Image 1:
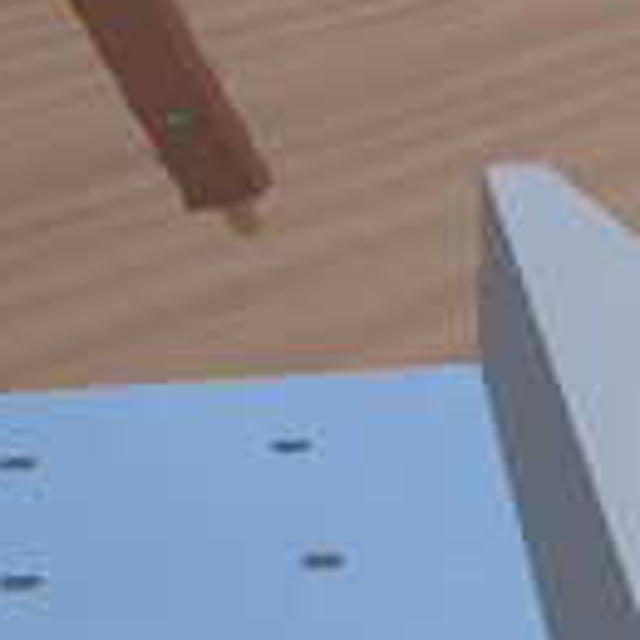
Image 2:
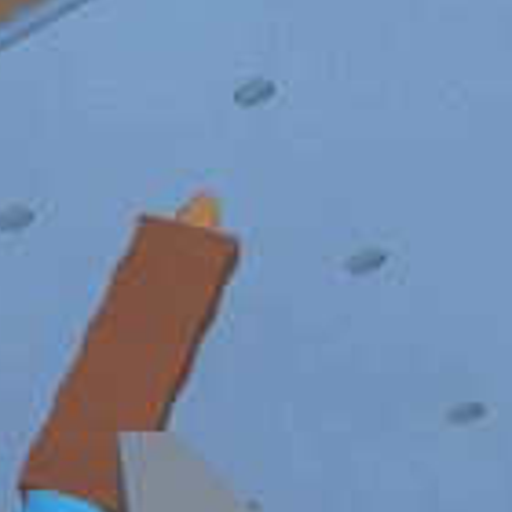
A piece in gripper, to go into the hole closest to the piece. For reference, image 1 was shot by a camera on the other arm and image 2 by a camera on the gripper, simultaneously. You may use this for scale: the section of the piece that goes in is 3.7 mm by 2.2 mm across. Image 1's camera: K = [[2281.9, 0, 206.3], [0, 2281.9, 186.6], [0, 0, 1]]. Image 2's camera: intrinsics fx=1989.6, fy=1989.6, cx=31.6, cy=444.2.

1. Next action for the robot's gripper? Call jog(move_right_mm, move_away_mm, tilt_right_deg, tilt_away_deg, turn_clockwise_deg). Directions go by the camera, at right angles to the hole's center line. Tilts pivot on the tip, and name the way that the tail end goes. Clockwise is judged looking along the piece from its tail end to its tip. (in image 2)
jog(4.5, 2.5, 21, -16, -32)
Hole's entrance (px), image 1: [289, 446]
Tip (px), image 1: [252, 232]
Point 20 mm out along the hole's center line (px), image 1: [287, 261]
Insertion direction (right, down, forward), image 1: [0.02, 0.93, 0.35]
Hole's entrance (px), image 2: [253, 92]
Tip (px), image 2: [208, 197]
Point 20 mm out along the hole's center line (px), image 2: [261, 209]
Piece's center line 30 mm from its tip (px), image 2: [82, 475]
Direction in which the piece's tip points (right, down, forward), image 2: [0.37, -0.79, 0.48]
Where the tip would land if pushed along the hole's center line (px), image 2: [204, 72]
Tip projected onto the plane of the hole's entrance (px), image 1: [256, 428]
